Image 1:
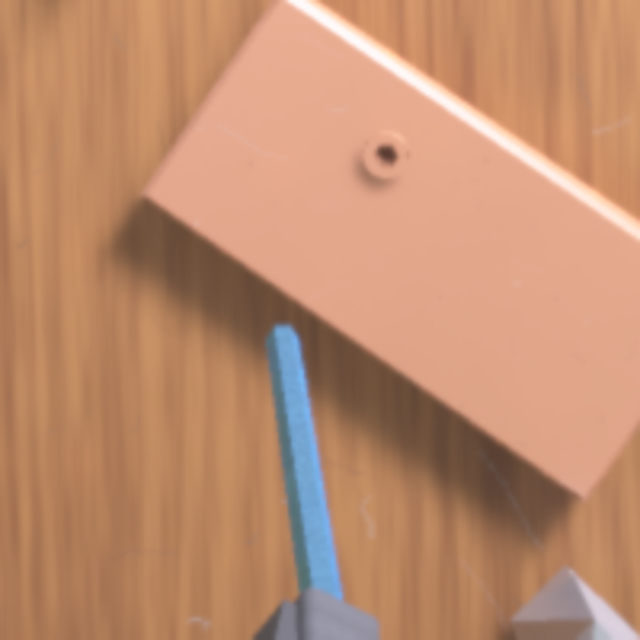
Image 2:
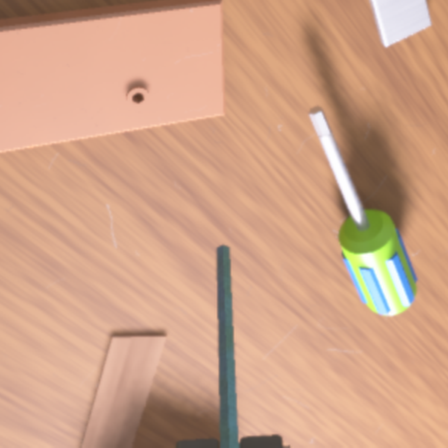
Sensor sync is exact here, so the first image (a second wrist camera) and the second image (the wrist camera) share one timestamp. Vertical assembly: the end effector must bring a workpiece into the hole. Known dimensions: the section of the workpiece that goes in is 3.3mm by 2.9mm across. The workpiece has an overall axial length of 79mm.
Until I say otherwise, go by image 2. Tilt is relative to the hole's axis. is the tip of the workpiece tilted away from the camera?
yes
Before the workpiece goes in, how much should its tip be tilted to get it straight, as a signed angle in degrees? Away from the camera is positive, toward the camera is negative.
-3.4°
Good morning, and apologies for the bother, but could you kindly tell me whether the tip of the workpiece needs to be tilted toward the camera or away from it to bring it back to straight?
Toward
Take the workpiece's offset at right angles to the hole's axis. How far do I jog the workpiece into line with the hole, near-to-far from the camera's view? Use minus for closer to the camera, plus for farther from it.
+2 mm
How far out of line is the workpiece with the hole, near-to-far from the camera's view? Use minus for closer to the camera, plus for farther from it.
-2 mm
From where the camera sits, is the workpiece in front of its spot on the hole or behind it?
in front
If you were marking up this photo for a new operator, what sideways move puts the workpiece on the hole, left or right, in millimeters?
Left, 7 mm
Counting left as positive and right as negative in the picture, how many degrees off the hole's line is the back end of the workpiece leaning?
13.3°
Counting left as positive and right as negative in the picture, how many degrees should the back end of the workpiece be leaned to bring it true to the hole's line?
-13.3°
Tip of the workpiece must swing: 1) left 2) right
1
